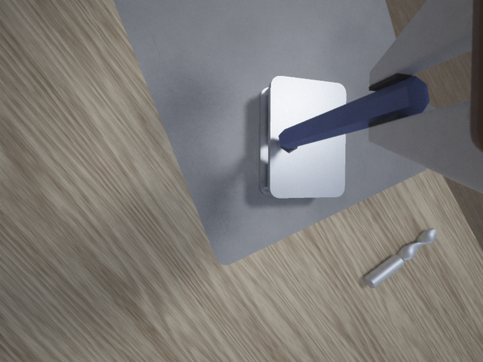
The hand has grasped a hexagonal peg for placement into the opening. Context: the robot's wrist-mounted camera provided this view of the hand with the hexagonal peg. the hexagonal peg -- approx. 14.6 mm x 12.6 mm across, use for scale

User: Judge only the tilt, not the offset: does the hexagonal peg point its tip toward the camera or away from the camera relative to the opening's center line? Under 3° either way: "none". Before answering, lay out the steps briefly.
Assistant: Tip at [285, 139]
50 mm back along its center line: [340, 121]
If it were straight, that would be at [327, 124]
The difference has a component of 14.4 px away from the camera
At about 1.67 px/mm, that's 14.4 / 1.67 = 8.6 mm
Its back end leans asin(8.6 / 50) = 10° that way, so its tip points toward the camera
Answer: toward
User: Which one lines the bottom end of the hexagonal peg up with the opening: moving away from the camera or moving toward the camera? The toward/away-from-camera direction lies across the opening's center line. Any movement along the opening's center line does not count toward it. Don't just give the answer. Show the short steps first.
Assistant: Tip at [285, 139], opening at [289, 142]
Gap along the axis ≈ 10.9 mm
Pushed straight in, it lands at [279, 141]
Its miss has a component of 8.3 px toward the camera
Scale that way ≈ 1.19 px/mm
Offset = 8.3 / 1.19 = 7.0 mm
Answer: away
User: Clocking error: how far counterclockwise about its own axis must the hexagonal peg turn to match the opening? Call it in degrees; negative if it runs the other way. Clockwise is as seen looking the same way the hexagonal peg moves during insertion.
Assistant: -14
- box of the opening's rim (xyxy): [281, 133, 296, 151]
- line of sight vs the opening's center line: 27°
